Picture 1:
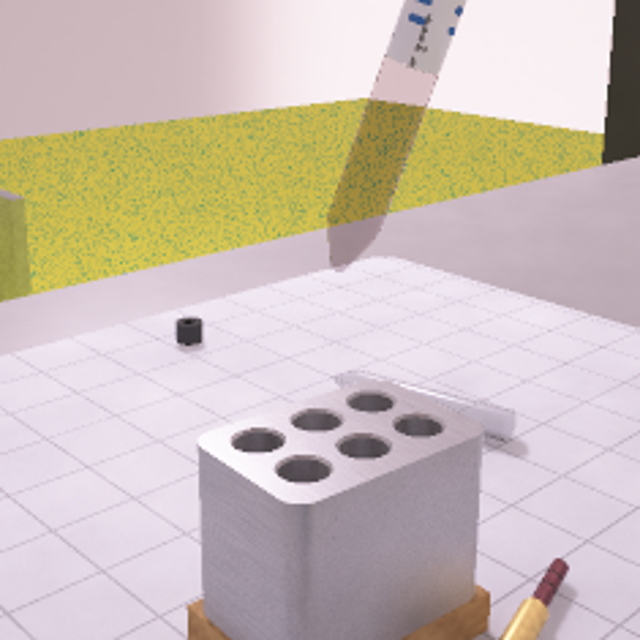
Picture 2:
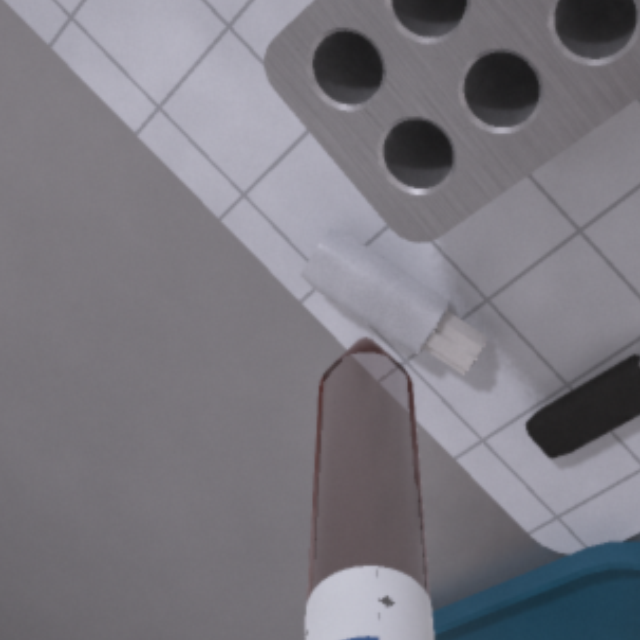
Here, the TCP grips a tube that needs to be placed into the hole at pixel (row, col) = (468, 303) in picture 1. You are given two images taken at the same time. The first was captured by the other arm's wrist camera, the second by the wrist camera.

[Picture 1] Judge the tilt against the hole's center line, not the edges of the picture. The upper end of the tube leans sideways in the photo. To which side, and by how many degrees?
Right, 18°

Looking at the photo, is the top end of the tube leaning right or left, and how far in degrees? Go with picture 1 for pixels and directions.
Right, 18°

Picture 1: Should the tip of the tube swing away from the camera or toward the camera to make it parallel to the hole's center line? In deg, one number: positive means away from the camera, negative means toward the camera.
-2

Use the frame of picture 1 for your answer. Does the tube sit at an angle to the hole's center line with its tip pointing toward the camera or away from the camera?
Away

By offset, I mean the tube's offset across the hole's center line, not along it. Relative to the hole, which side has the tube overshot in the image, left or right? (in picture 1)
Right

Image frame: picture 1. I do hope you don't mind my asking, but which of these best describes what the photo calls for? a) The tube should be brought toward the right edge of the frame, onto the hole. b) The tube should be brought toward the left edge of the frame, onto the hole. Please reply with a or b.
b

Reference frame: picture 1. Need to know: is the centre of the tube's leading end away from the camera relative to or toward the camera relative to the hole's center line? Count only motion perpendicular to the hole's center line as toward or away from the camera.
Toward

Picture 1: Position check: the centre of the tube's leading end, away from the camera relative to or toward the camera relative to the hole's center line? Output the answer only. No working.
Toward
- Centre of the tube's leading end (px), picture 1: [336, 269]
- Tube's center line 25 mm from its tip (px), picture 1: [369, 180]
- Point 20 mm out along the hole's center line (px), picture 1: [303, 403]
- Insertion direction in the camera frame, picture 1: [-0.02, 0.96, 0.27]
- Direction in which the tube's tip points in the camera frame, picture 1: [-0.33, 0.90, 0.28]
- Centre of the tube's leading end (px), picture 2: [365, 346]
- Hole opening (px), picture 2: [416, 156]
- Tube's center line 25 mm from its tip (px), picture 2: [366, 443]
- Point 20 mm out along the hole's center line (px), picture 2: [388, 192]
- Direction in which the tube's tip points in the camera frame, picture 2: [-0.02, -0.51, 0.86]
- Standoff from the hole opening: 61.8 mm
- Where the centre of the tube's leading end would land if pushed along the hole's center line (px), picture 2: [458, 199]
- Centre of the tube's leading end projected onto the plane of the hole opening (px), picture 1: [334, 484]
